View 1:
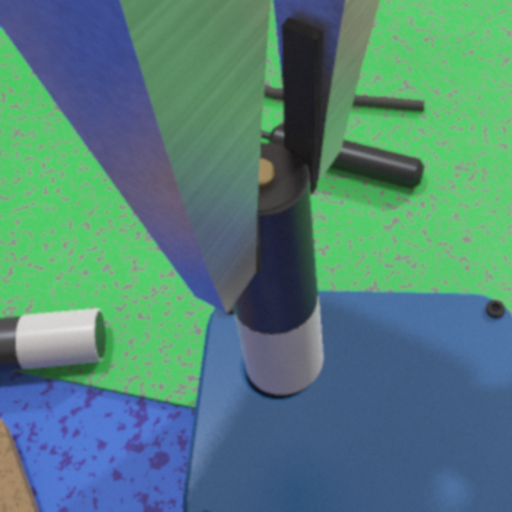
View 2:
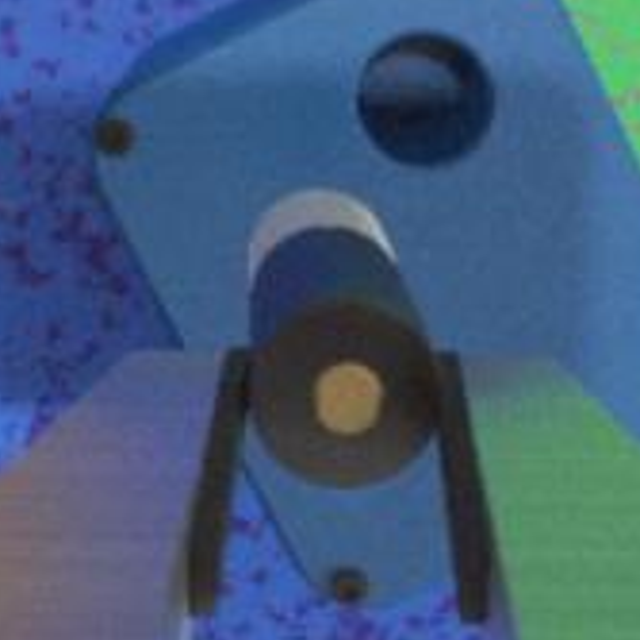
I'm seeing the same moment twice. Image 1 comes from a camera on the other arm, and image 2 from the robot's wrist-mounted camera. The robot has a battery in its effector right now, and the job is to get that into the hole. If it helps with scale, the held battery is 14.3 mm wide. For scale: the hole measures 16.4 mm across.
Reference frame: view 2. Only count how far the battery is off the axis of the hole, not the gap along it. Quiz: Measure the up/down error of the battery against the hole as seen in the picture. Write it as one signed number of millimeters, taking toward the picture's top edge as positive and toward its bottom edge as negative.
-10.3 mm
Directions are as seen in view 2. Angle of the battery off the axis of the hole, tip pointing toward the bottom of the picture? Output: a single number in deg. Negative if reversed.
4
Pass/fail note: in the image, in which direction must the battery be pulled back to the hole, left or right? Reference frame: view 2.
Right
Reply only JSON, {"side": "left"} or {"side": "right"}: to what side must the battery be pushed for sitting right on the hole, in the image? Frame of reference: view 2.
{"side": "right"}
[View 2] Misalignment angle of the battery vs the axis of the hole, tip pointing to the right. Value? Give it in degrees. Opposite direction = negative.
-2
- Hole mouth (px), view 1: (279, 364)
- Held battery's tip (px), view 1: (284, 360)
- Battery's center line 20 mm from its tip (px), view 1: (275, 298)
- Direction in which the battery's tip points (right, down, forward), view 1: [0.00, 0.69, 0.73]
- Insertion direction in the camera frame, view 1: [-0.04, 0.64, 0.77]
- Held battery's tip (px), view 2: (318, 258)
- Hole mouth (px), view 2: (422, 101)
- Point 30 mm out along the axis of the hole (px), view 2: (442, 149)
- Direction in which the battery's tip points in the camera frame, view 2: [-0.05, -0.09, 0.99]
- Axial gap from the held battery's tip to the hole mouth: 34.4 mm
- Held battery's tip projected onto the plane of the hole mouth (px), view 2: (316, 185)
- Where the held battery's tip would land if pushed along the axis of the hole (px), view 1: (290, 433)
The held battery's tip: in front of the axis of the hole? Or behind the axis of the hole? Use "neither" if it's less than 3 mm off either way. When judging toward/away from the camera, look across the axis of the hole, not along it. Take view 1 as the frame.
In front
